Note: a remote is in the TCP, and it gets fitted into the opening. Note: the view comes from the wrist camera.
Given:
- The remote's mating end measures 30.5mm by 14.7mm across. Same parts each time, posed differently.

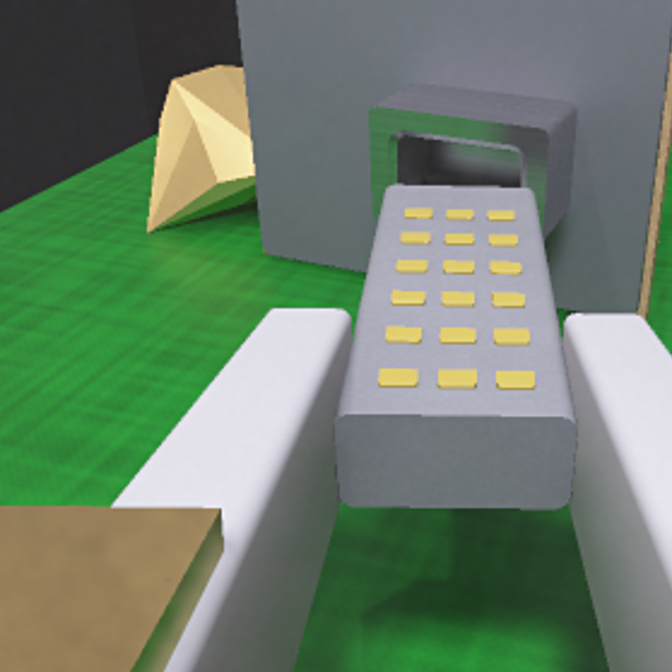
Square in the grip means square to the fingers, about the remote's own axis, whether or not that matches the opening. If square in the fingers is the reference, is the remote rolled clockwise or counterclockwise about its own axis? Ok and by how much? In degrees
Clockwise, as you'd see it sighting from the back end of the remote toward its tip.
0 degrees

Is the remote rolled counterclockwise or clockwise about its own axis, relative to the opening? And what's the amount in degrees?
0 degrees

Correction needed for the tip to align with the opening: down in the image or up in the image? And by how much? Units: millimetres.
1.8 mm down
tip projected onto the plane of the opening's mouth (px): (506, 175)

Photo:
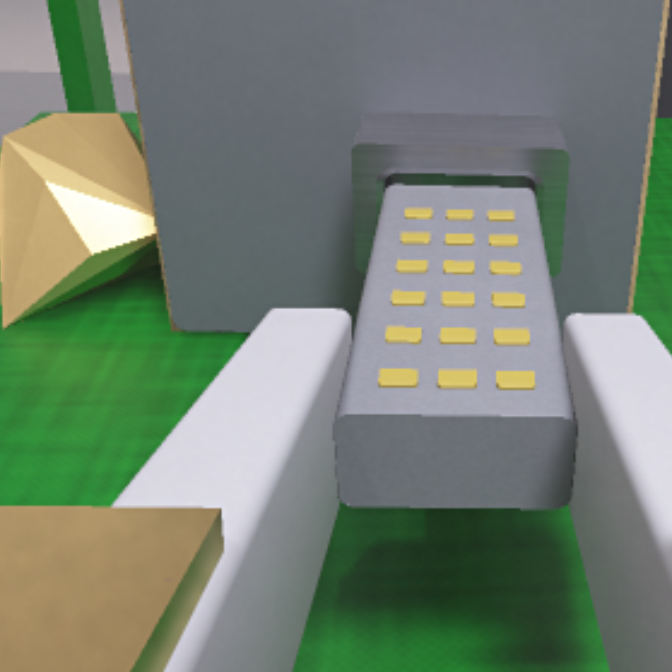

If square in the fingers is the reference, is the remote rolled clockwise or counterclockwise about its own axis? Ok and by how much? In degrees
0 degrees

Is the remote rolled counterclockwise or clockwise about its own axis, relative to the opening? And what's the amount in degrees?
0 degrees

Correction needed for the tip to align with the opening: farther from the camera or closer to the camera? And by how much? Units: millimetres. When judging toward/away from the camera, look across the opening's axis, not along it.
0.0 mm
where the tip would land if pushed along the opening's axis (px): (459, 213)
